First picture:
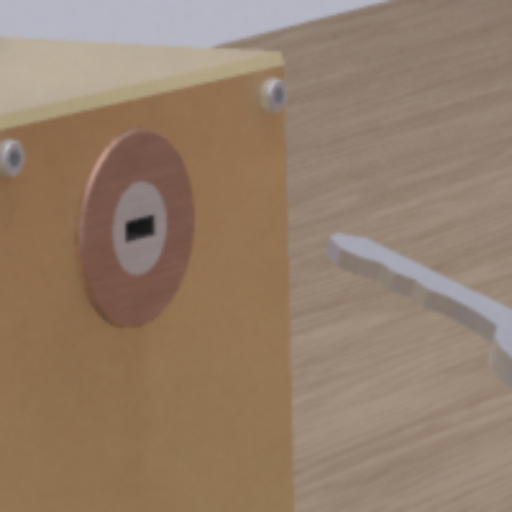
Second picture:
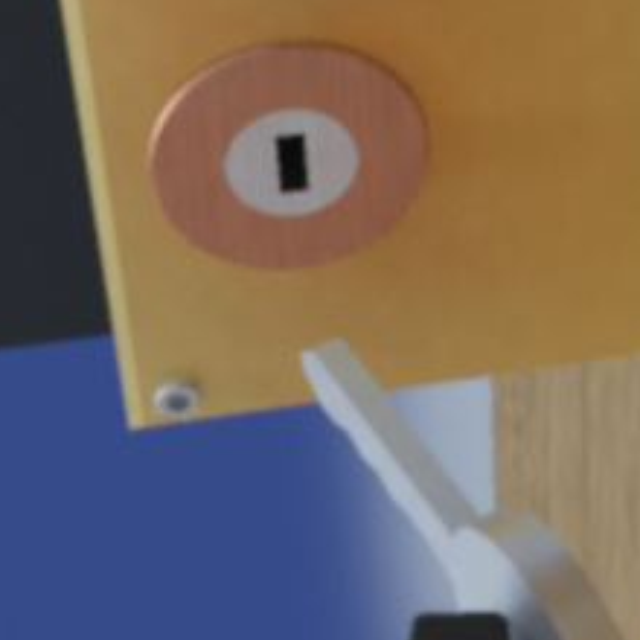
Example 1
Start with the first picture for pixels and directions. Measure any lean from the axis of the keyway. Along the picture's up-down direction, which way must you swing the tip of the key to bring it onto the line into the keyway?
Downward

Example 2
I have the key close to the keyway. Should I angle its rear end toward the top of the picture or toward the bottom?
Top

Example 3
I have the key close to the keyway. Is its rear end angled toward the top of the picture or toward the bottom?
Bottom

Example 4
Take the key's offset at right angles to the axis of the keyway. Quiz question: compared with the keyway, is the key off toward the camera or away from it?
Away from it

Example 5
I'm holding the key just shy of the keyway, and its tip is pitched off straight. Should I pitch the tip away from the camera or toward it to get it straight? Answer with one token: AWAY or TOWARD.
AWAY

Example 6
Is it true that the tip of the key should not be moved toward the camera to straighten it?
Yes

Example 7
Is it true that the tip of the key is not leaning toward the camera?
No
